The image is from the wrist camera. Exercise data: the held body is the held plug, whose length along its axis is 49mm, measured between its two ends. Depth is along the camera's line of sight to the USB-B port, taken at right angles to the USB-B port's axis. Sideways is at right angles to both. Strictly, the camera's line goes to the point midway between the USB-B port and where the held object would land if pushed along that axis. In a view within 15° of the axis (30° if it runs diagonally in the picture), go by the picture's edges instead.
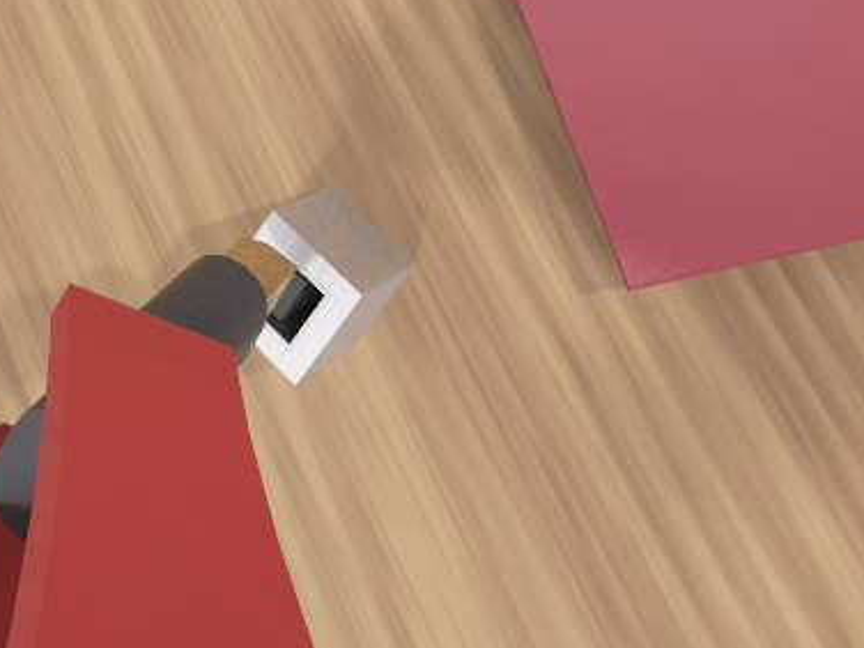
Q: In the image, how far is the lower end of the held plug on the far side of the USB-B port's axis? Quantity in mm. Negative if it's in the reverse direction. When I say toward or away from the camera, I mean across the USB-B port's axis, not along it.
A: -3.7
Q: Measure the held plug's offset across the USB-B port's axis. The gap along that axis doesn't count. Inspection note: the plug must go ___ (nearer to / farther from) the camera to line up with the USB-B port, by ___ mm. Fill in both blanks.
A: Farther from, 3.7 mm
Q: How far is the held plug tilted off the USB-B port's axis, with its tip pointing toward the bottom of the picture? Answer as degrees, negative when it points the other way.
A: -9
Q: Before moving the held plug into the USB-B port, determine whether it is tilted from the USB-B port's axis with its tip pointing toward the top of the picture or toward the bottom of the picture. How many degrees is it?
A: up, 9 degrees
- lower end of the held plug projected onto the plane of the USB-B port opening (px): [291, 255]
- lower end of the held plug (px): [258, 271]
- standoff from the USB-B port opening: 8.4 mm
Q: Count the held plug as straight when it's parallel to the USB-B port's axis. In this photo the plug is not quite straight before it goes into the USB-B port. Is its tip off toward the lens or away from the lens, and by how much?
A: Away from the lens, 2°
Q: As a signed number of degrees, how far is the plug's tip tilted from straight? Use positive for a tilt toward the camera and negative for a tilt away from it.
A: -2°
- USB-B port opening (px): [283, 297]
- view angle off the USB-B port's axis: 32 degrees
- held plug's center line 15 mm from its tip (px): [206, 323]
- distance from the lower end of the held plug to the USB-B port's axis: 5.4 mm
